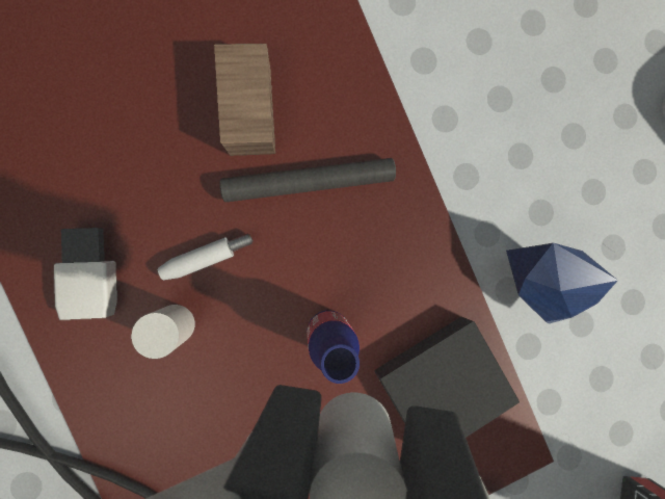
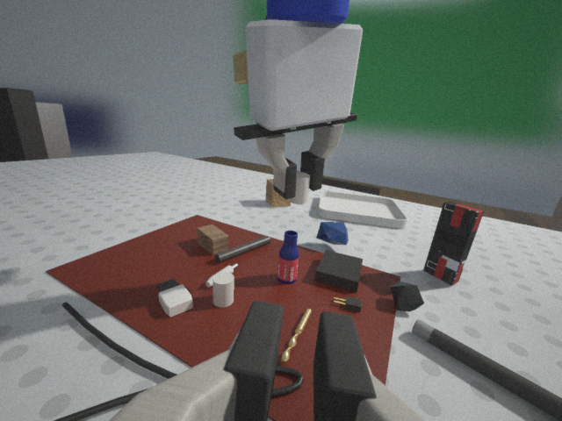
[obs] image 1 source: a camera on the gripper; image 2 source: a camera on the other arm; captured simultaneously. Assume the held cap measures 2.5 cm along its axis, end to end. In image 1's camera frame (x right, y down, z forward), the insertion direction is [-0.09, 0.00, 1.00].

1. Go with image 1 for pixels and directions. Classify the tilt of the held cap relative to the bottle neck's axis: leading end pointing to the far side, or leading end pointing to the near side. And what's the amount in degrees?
3° to the near side

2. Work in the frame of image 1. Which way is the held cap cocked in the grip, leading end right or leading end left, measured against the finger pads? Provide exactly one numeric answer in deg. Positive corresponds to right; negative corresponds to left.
-5

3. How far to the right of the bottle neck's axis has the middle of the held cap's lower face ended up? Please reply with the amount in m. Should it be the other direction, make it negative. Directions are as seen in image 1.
-0.0020

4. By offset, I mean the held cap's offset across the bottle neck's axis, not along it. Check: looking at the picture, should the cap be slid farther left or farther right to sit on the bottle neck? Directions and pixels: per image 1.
Farther right

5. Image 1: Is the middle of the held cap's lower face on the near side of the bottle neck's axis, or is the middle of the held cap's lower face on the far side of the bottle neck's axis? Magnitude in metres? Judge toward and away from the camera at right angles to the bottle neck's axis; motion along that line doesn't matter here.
0.0049 m to the far side

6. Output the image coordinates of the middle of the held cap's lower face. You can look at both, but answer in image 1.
[353, 427]

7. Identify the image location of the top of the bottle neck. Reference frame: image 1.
[340, 364]

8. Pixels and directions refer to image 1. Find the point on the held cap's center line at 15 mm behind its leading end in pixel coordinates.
[356, 465]

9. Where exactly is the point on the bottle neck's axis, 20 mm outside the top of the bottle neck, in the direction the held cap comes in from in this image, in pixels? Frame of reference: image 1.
[347, 383]

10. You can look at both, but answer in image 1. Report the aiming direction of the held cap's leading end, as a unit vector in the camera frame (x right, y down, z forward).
[0.02, -0.09, 1.00]

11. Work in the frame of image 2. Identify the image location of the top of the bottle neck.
[291, 232]

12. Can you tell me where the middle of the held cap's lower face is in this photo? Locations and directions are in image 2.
[297, 200]

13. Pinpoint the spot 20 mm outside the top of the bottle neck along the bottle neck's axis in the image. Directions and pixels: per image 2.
[292, 214]

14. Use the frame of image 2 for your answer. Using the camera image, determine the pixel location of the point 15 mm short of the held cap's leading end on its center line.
[299, 185]

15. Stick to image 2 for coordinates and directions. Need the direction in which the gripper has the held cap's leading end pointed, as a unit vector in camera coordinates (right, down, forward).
[-0.04, 0.89, 0.46]

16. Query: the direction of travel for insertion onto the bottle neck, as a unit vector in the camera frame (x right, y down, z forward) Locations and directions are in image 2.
[-0.07, 0.94, 0.34]

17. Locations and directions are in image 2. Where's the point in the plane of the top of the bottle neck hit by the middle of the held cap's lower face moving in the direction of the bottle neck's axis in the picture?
[294, 235]

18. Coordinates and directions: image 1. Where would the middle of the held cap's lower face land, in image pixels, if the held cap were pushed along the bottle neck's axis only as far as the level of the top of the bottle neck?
[339, 379]

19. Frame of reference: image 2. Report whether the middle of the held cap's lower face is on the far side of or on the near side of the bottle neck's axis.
Near side

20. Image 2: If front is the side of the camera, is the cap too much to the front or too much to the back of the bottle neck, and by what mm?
Too much to the front, 4.1 mm.
